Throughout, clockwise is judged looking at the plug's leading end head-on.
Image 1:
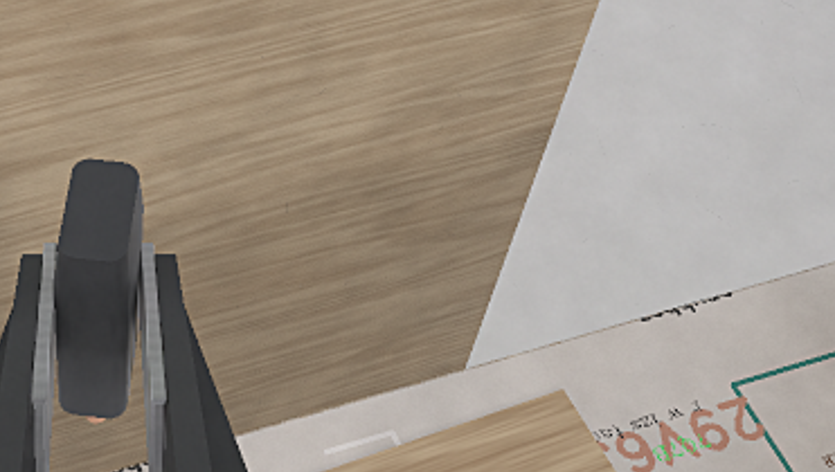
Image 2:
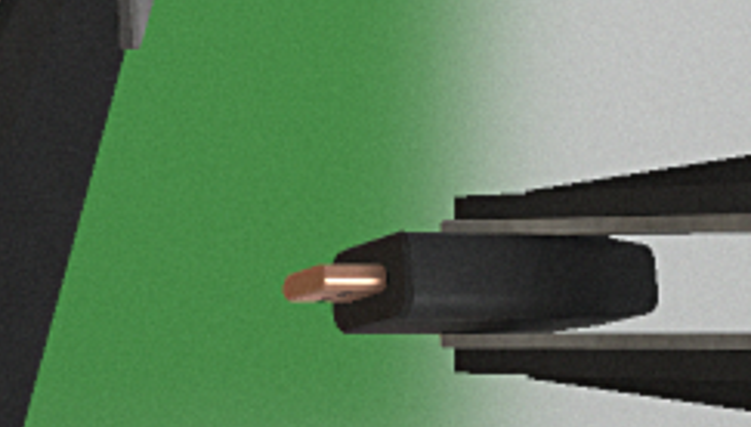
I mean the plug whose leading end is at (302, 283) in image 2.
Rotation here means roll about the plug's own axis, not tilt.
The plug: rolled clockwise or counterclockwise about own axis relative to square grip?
counterclockwise

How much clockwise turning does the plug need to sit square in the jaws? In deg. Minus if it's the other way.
8
